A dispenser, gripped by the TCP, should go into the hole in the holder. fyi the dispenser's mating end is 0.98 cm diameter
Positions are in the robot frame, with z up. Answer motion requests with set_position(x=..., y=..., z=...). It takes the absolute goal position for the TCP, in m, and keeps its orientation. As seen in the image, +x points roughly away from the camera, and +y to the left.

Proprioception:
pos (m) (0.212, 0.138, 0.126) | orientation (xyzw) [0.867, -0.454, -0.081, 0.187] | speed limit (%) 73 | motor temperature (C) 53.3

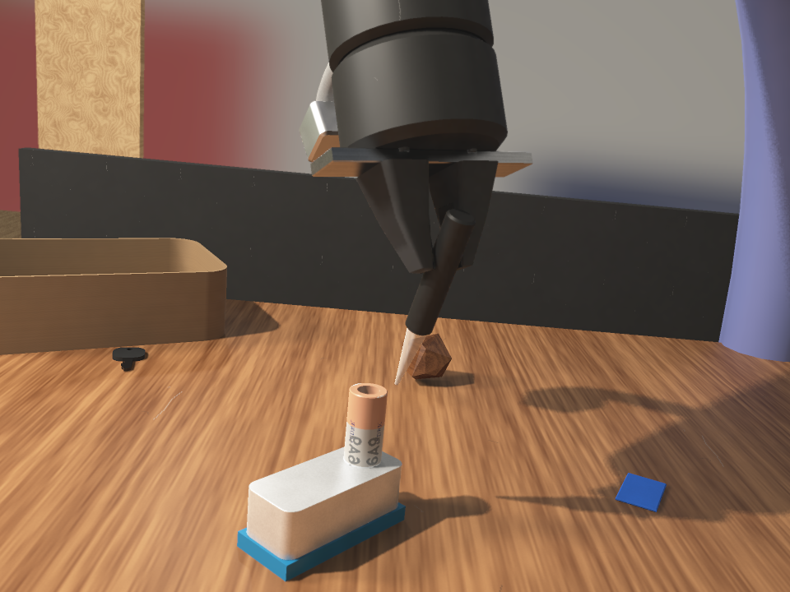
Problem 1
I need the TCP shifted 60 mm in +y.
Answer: set_position(x=0.212, y=0.198, z=0.126)

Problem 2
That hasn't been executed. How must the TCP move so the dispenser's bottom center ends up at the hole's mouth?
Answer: set_position(x=0.201, y=0.150, z=0.126)

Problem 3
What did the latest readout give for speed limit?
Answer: 73%
